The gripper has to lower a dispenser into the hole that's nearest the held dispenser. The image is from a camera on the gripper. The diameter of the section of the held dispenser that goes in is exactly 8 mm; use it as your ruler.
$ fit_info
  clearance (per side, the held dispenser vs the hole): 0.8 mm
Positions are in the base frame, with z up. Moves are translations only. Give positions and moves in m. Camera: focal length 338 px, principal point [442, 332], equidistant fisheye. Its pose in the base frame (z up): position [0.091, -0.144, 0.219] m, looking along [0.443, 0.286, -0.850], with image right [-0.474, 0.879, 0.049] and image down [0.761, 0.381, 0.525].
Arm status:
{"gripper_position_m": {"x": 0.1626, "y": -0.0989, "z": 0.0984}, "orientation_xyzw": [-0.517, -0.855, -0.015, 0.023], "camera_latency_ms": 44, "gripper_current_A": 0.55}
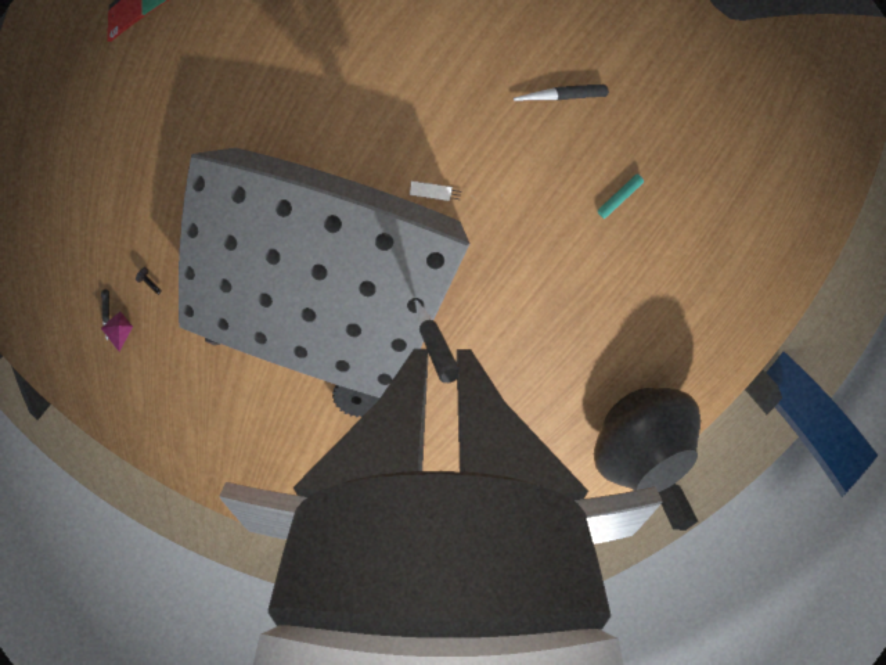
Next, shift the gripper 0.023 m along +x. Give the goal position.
{"x": 0.1856, "y": -0.0989, "z": 0.0984}
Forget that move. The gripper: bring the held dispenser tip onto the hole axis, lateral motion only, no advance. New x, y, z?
{"x": 0.1658, "y": -0.0977, "z": 0.0984}
